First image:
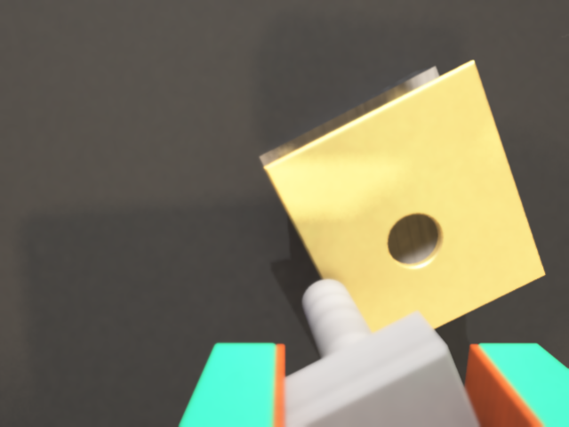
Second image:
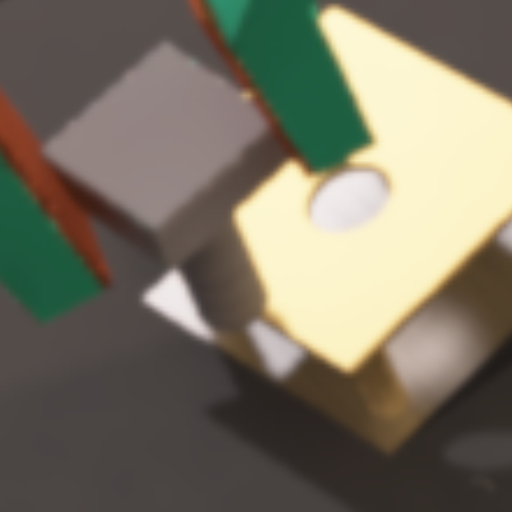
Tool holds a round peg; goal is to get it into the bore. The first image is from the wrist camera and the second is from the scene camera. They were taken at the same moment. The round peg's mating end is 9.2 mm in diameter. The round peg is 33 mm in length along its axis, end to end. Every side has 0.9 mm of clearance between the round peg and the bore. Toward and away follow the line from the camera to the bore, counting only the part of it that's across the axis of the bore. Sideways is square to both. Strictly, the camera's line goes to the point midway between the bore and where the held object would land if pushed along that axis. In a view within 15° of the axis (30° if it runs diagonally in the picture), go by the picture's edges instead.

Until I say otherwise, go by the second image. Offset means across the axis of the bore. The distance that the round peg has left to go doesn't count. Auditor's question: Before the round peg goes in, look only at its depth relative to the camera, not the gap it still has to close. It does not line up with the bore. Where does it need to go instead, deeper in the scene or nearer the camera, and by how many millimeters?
Deeper in the scene, 9.5 mm
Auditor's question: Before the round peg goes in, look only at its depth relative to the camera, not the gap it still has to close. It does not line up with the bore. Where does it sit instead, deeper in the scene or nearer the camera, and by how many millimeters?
Nearer the camera, 9.5 mm
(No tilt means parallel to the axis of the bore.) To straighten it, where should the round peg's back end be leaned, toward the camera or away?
It should be leaned away from the camera.
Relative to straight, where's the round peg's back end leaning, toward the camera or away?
It's leaning toward the camera.
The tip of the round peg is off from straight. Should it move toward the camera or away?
toward
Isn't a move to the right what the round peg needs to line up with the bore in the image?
Yes
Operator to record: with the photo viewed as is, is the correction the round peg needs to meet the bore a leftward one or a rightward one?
Rightward
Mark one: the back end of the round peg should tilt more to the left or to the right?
left
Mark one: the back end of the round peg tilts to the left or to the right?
right
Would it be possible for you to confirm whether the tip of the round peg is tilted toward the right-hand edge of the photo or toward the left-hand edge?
It is tilted toward the left-hand edge.
